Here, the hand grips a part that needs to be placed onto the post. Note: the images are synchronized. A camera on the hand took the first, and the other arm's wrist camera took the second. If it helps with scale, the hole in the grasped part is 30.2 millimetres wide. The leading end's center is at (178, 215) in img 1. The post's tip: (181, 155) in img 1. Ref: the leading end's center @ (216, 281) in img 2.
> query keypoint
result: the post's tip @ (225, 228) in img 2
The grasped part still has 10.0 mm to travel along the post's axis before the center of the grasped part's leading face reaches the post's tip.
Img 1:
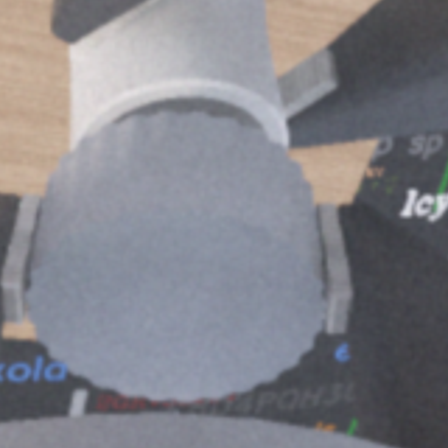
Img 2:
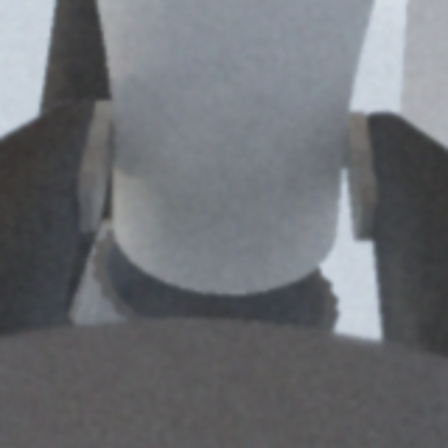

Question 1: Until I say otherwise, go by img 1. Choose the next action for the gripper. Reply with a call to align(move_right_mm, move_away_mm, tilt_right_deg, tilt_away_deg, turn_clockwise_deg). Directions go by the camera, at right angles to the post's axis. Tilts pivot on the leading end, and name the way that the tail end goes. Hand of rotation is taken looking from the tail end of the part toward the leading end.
align(1.1, 0.1, 5, 11, 0)
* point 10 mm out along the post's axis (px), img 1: (187, 215)
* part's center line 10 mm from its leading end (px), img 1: (176, 271)
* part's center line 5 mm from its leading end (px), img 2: (208, 309)
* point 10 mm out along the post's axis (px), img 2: (223, 285)
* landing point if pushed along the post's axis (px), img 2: (219, 224)
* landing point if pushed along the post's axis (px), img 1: (172, 155)
